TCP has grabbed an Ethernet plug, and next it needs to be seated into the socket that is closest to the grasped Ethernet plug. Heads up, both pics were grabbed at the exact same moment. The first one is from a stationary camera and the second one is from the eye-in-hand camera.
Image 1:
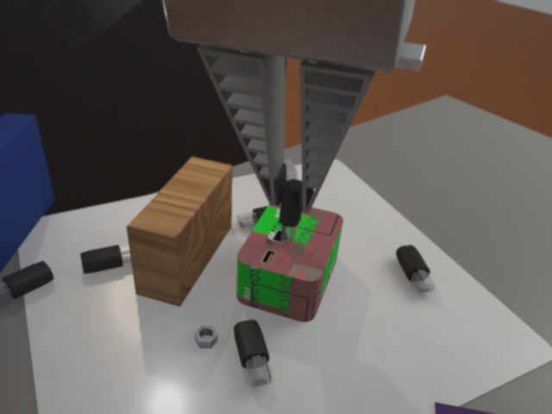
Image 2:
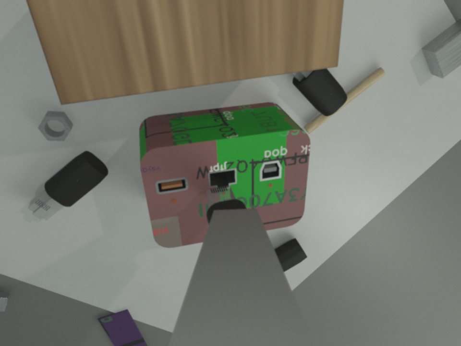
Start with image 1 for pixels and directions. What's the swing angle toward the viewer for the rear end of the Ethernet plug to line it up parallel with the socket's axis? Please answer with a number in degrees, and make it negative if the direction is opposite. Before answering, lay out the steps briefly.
If it were straight, the Ethernet plug would be seen about 52° from end-on
It's seen about 53° from end-on
Its rear end leans 53 - 52 = 1° away from the viewer, so its tip points toward the viewer
Answer: 1

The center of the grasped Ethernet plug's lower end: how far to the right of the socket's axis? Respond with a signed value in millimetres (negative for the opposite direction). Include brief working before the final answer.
Tip at [287, 237], socket at [280, 236]
Gap along the axis ≈ 2.8 mm
Pushed straight in, it lands at [287, 240]
Its miss has a component of 7.2 px to the right
Scale that way ≈ 1.42 px/mm
Offset = 7.2 / 1.42 = 5.1 mm
Answer: 5.1

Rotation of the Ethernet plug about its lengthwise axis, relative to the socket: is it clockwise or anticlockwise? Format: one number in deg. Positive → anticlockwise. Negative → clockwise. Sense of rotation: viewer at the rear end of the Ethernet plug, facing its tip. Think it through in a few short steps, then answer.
Across its tip, its midline runs from [281, 235] to [293, 239]
Matched to the socket, that would run from [281, 235] to [293, 239]
So it's rolled about 0°
Answer: 0

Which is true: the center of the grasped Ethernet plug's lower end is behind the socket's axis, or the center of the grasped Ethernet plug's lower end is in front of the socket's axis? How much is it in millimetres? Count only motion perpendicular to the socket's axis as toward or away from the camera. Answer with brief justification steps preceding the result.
Image 1: tip at [287, 237], socket at [280, 236]
Image 2: tip at [218, 192], socket at [222, 178]
Let g be the gap along the axis, d the offset away from image 1's camera, and s the offset to the right in image 1
s ≈ 5.1 mm
In image 1 it looks -0.6 mm out along the axis: 0.78 g + 0.62 d - 0.01 s = -0.6
In image 2 it looks -4.6 mm across the axis (right is positive): 1.0 d - 0.01 s = -4.6
Solving: g = 2.9 mm, d = -4.5 mm
Answer: 4.5 mm in front

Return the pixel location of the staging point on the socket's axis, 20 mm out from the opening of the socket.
[282, 213]

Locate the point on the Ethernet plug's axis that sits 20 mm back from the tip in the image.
[290, 214]

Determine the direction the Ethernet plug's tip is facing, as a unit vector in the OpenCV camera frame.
[-0.10, 0.83, 0.56]

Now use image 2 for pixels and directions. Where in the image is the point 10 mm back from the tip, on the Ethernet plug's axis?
[223, 205]

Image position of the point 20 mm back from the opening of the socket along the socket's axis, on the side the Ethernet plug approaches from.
[232, 201]

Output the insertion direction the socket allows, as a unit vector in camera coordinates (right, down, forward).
[-0.23, -0.50, 0.84]

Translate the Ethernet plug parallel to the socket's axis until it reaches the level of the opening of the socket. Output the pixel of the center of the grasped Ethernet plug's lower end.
[217, 189]
